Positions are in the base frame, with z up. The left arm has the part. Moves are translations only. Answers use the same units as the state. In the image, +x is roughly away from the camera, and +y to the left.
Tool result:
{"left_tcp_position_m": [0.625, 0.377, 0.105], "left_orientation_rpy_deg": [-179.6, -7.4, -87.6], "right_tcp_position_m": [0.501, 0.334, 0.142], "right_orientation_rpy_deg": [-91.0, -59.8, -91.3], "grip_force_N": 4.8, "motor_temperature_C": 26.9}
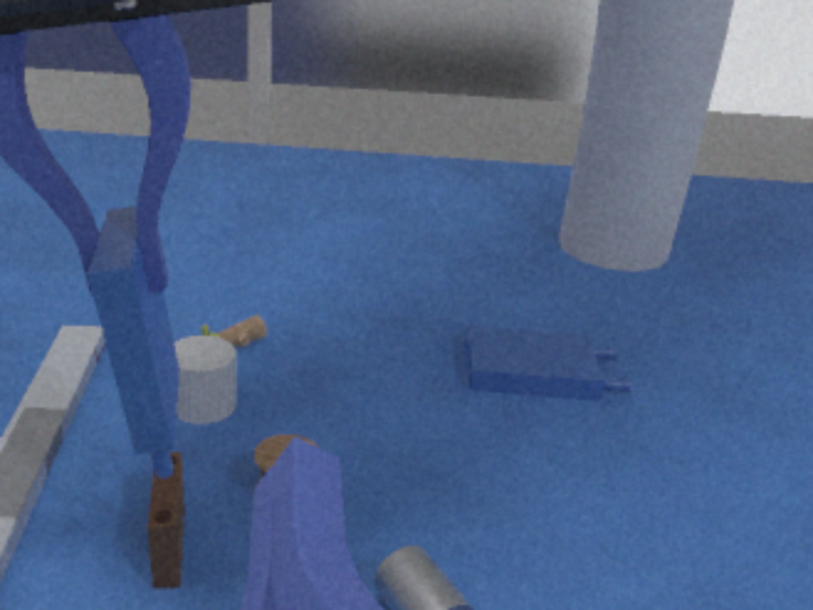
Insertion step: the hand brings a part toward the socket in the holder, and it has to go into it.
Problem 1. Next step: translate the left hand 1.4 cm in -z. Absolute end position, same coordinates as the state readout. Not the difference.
[0.625, 0.377, 0.091]
